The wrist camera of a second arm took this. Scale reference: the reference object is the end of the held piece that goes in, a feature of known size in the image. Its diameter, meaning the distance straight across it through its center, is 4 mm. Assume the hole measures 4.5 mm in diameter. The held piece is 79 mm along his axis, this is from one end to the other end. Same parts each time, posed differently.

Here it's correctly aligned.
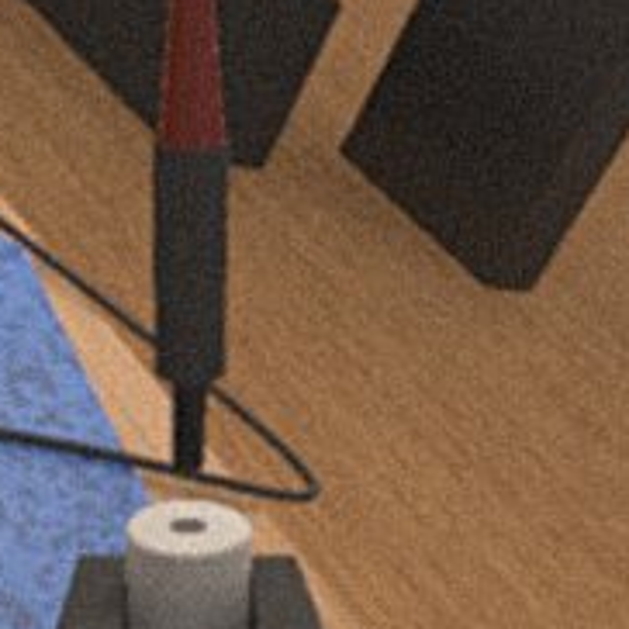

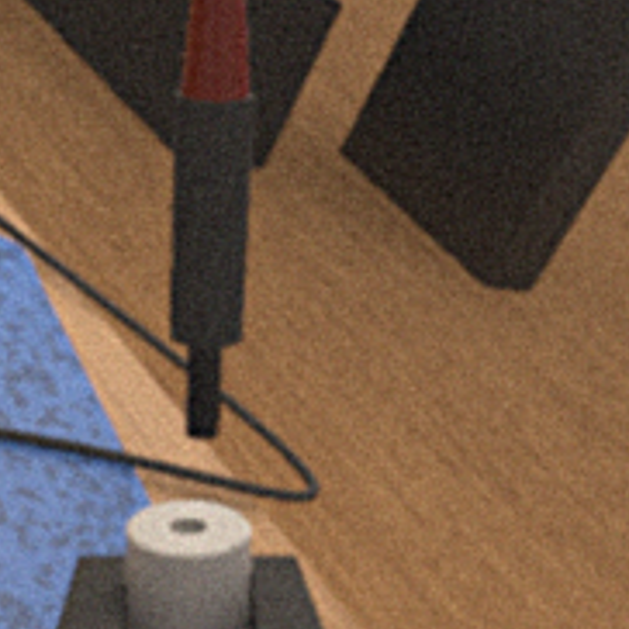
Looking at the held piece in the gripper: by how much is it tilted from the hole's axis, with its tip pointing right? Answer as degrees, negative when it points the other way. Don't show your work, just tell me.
-1

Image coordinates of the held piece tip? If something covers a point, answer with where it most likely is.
(202, 434)

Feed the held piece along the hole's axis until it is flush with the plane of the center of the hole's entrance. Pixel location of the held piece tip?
(200, 541)

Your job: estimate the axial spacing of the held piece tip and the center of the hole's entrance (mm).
13.4 mm

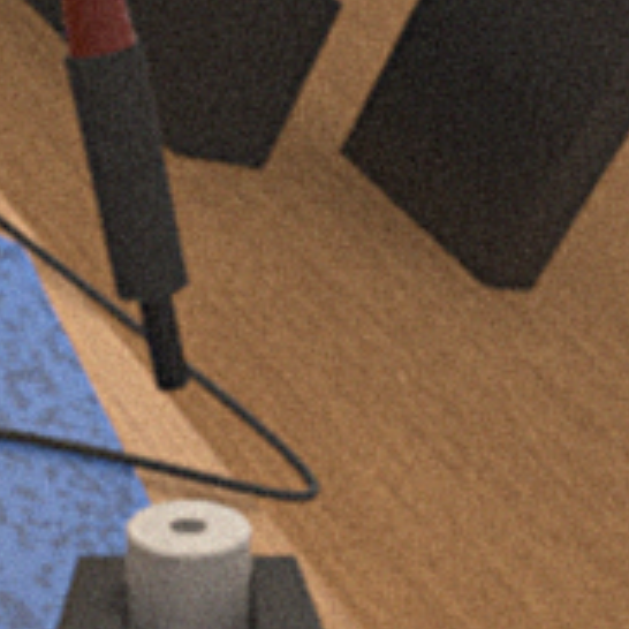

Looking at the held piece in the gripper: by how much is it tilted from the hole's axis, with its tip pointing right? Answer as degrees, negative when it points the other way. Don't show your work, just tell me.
+11

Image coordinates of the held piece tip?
(173, 385)

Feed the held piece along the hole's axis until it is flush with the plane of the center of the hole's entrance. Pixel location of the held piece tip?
(173, 530)

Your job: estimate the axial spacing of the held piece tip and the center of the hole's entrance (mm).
18.2 mm
